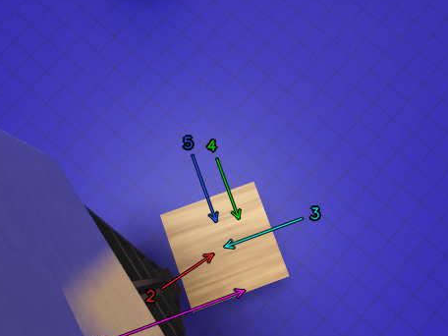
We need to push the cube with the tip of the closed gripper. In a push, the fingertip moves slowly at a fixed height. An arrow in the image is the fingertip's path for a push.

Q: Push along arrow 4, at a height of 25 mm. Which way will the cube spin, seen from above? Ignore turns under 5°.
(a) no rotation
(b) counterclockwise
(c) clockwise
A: c
